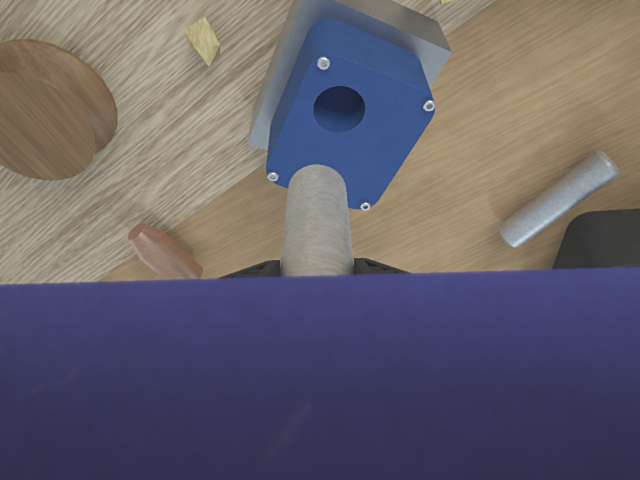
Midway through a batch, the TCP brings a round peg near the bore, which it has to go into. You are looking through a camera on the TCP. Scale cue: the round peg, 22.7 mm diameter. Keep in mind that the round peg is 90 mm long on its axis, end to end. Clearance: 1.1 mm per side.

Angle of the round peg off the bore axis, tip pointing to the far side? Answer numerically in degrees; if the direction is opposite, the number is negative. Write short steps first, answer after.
If it were straight, the round peg would be seen about 39° from end-on
It's seen about 28° from end-on
Its rear end leans 39 - 28 = 11° to the near side, so its tip points to the far side
Final answer: 11
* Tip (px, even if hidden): (317, 188)
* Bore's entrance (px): (339, 110)
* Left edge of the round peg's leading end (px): (293, 189)
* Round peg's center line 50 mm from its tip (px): (317, 263)
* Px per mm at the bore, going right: 2.1
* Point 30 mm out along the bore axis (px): (342, 145)
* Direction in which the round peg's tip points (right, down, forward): [-0.01, -0.55, 0.84]
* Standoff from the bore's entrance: 58.3 mm
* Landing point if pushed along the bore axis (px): (315, 111)
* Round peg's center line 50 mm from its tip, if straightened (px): (318, 285)
